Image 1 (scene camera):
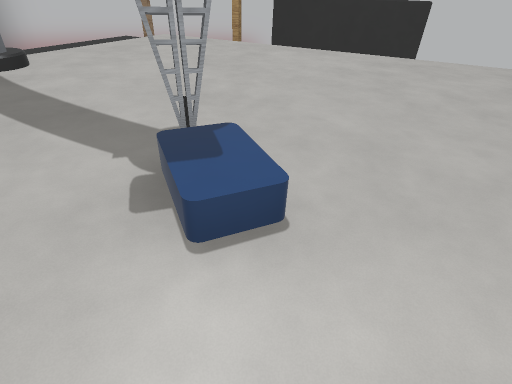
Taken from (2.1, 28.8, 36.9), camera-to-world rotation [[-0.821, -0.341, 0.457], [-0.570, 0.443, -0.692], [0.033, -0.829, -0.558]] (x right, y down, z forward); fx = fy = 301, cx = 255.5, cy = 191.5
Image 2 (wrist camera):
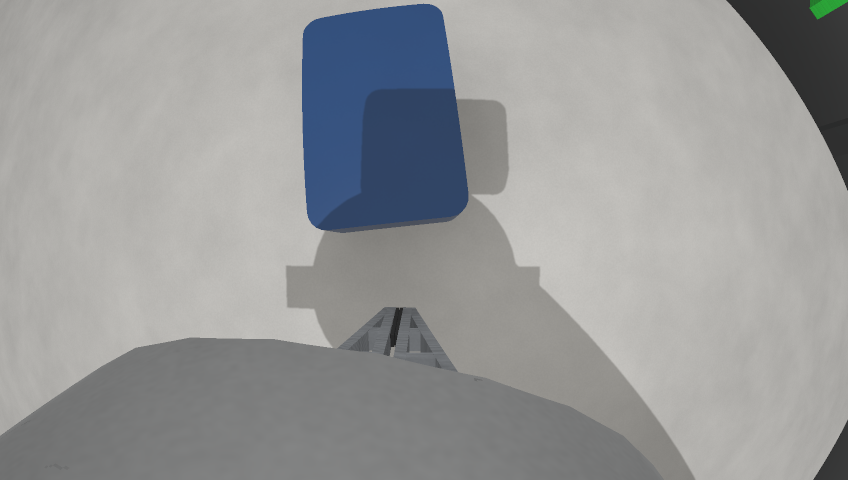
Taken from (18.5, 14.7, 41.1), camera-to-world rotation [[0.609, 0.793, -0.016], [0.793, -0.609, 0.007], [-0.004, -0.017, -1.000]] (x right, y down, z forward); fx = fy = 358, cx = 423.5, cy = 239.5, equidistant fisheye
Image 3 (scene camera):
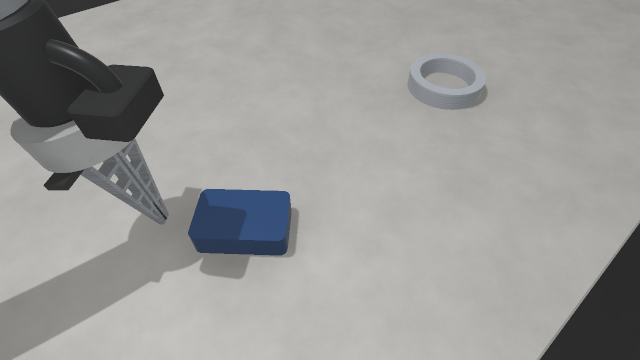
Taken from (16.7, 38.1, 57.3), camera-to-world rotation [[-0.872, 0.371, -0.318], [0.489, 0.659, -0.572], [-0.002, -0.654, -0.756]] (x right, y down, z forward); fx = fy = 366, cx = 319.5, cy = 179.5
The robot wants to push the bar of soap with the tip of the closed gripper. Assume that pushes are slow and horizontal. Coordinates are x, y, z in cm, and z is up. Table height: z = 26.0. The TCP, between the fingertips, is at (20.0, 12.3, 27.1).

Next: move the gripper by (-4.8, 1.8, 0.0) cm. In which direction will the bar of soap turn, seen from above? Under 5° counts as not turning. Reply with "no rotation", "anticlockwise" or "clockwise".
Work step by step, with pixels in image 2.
The push goes from (399, 312) to (362, 189).
In image 2, it goes mostly up.
The center of mass is at (381, 115).
The push's line passes left of the center of mass.
Pushing up, left of the center of mass, turns it clockwise.
Answer: clockwise

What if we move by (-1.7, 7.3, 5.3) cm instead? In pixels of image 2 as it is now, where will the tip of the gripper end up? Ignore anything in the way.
(565, 125)

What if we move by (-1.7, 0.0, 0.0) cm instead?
(374, 279)

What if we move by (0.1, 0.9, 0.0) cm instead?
(419, 299)

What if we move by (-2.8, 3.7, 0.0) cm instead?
(431, 200)

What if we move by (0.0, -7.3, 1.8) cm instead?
(257, 420)

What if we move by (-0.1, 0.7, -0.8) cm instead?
(413, 298)
